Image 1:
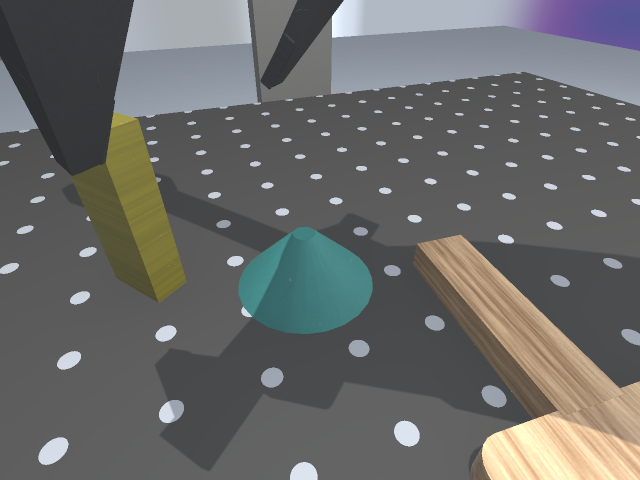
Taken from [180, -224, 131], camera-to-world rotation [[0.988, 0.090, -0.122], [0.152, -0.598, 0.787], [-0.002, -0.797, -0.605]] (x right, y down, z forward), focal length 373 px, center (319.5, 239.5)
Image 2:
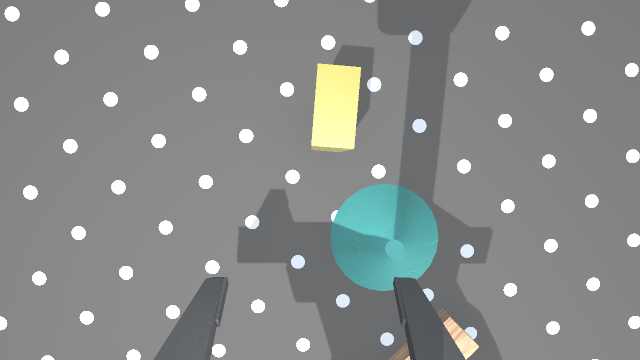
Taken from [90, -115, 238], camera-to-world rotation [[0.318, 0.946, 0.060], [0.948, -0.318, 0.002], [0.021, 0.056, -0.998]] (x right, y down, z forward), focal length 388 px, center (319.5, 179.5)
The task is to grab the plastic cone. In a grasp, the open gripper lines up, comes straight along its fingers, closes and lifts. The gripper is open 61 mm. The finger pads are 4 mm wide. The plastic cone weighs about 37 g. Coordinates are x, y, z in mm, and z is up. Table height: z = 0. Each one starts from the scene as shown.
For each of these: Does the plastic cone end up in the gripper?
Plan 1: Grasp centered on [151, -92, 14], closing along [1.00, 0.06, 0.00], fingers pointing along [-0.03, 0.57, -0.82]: No
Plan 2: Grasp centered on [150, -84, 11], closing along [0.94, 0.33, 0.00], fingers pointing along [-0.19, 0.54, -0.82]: No
